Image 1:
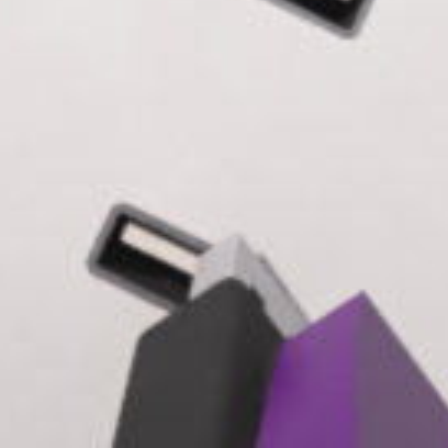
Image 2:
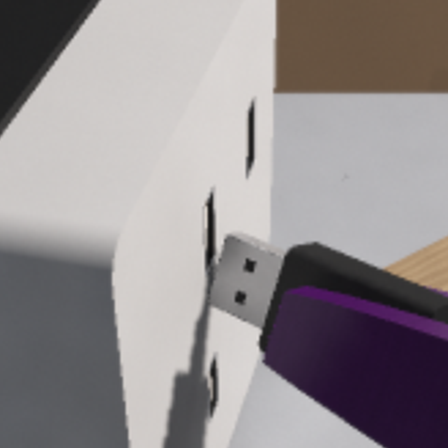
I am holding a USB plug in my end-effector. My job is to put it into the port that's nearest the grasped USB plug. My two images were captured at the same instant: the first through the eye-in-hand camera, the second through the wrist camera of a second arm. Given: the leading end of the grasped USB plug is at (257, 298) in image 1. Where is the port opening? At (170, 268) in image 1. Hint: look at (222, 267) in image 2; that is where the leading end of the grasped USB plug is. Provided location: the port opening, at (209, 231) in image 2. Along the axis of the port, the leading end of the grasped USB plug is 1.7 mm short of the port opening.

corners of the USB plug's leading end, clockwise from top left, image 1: (195, 257), (238, 228), (319, 339), (276, 367)
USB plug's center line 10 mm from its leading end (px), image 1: (250, 374)
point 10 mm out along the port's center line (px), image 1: (175, 297)
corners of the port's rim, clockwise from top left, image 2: (213, 190), (214, 253), (206, 272), (204, 208)
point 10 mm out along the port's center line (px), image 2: (272, 241)
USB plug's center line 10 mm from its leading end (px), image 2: (274, 290)
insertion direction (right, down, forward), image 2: [-0.96, -0.17, 0.23]
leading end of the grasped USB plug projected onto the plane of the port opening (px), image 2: (212, 265)
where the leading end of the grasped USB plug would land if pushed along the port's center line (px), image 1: (255, 293)
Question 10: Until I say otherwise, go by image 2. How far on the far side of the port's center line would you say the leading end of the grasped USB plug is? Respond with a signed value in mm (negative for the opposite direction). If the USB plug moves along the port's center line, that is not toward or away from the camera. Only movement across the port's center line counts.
5.8
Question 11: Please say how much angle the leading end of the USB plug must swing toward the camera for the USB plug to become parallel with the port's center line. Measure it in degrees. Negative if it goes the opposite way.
16
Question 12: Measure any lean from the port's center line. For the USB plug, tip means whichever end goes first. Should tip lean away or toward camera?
toward
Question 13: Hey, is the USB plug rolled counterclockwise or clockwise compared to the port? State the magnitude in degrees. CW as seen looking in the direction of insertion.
28° clockwise
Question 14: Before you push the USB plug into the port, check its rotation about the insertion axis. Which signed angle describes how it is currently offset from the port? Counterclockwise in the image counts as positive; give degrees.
-28°
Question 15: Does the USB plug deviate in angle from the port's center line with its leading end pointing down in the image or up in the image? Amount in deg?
13° up
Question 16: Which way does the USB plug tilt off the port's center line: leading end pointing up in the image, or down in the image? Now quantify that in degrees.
13° up
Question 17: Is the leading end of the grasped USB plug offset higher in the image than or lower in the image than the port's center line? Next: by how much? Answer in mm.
5.2 mm lower
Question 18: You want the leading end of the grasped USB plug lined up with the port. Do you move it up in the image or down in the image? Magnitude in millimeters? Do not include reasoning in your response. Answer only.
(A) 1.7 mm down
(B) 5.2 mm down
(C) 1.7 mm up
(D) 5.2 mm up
D
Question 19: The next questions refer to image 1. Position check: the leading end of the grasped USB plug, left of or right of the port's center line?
right
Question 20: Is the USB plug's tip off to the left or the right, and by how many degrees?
The right, 9°
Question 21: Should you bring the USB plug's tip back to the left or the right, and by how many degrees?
The left, 9°
